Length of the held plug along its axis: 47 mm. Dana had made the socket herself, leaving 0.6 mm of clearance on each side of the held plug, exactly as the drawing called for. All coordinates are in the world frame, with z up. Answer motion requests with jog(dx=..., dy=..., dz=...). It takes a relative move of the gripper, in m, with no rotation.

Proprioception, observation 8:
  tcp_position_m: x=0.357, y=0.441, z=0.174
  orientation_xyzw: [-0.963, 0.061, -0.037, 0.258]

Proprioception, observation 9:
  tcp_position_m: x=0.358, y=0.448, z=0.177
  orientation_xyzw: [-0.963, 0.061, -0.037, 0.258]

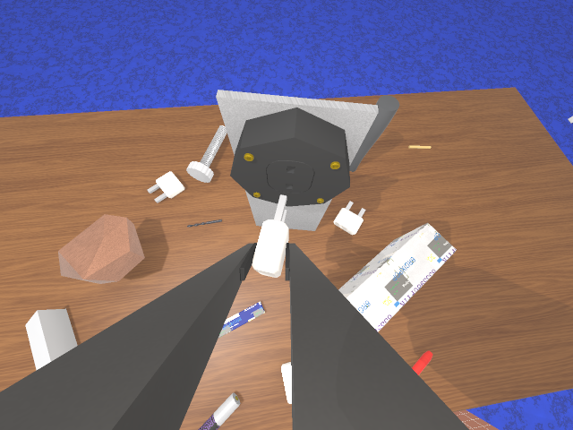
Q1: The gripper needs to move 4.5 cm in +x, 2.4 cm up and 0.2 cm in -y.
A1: jog(dx=0.045, dy=-0.002, dz=0.024)
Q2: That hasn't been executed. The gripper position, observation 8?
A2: x=0.357, y=0.441, z=0.174
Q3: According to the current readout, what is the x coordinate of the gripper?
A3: 0.358
